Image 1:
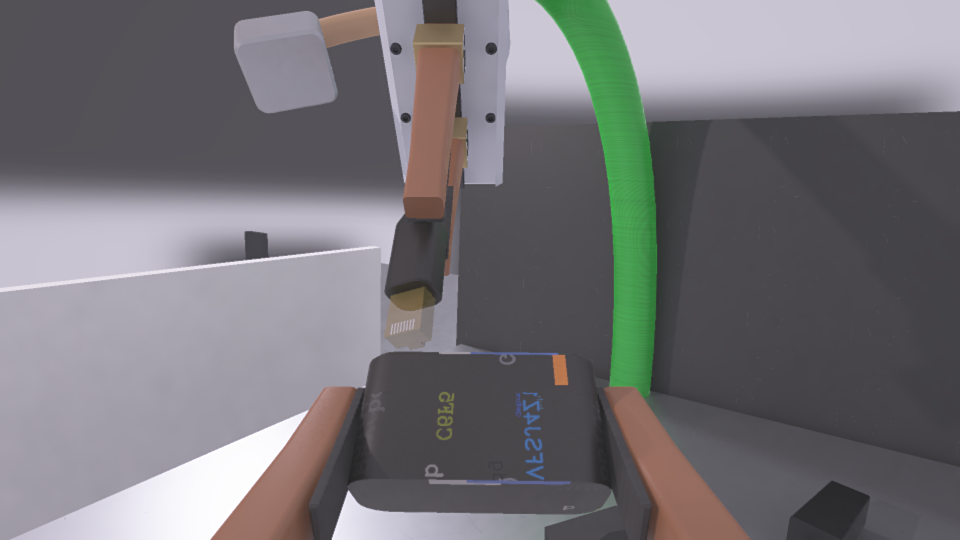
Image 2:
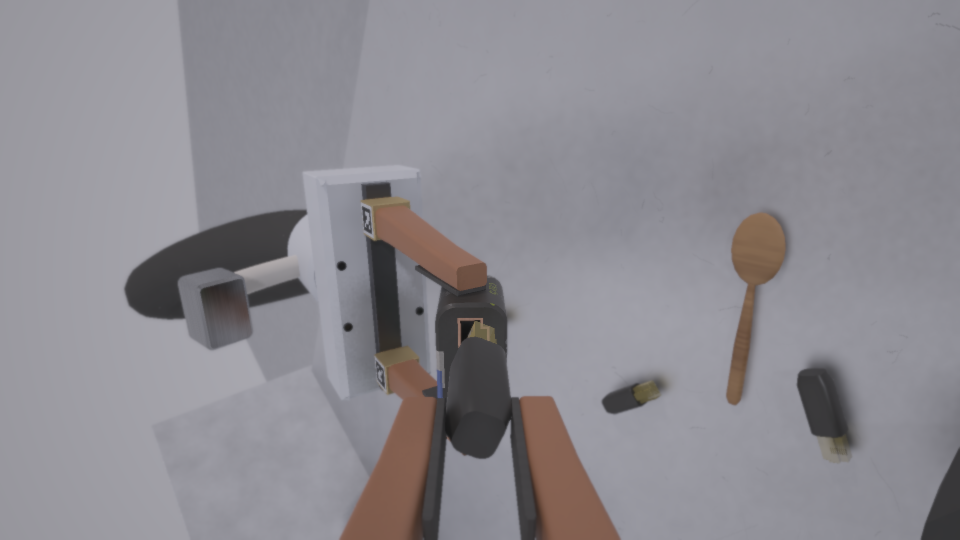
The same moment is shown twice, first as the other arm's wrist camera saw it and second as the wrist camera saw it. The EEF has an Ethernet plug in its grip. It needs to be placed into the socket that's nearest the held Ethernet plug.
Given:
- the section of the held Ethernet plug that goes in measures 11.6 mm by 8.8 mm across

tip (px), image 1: [407, 339]
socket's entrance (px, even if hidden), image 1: [419, 373]
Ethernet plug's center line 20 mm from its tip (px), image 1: [414, 283]
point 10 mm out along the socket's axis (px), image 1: [423, 340]
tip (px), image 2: [477, 339]
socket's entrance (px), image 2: [470, 336]
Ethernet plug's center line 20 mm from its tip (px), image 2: [477, 371]
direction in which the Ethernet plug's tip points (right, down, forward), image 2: [-0.01, -0.32, 0.95]
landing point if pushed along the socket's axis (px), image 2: [477, 323]
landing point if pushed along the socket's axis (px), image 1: [402, 377]

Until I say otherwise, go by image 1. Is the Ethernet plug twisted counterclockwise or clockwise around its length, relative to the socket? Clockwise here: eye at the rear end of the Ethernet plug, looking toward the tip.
clockwise

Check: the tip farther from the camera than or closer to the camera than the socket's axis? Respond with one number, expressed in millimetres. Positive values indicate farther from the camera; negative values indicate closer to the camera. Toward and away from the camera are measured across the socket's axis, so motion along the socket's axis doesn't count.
3

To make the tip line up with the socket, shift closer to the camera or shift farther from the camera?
closer

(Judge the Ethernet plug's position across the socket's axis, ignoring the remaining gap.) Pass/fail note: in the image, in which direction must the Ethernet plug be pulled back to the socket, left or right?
Right

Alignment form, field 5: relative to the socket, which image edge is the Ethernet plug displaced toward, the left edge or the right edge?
Left edge

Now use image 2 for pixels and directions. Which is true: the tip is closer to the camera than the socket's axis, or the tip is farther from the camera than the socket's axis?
closer

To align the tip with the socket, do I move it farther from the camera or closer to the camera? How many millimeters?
5 mm farther
